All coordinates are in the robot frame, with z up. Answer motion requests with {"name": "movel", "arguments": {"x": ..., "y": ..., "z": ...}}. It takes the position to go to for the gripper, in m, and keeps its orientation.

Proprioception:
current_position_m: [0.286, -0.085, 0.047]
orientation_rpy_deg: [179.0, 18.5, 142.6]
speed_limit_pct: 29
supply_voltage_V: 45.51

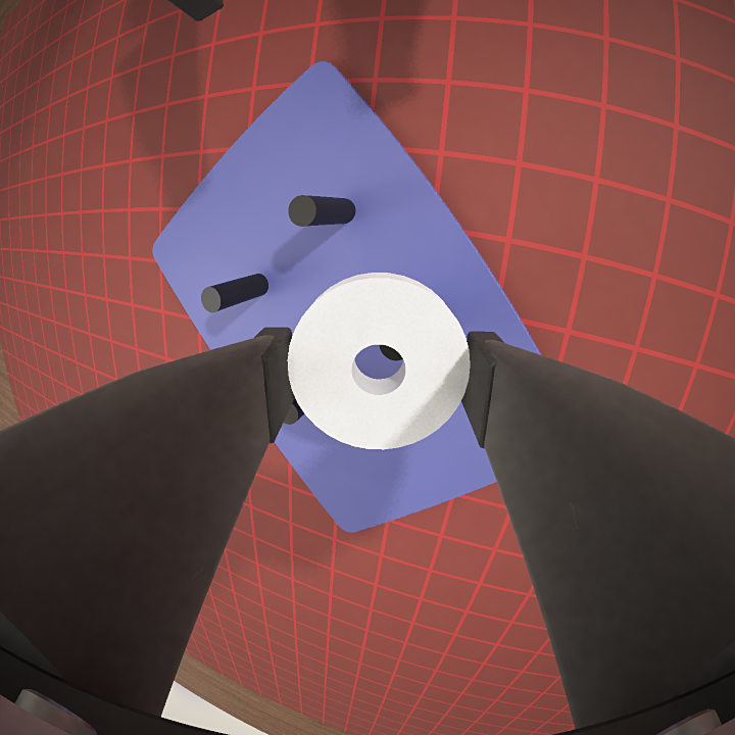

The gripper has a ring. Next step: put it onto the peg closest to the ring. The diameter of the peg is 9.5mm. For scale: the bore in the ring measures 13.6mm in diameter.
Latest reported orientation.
[179.0, 18.5, 142.6]
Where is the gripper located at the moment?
[0.286, -0.085, 0.047]
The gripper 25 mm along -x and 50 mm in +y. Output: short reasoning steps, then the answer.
Now at [0.286, -0.085, 0.047]
Move by [-0.025, 0.050, 0.000]
x: 0.286 - 0.025 = 0.261
y: -0.085 + 0.050 = -0.035
z: 0.047 + 0.000 = 0.047
Final answer: {"name": "movel", "arguments": {"x": 0.261, "y": -0.035, "z": 0.047}}
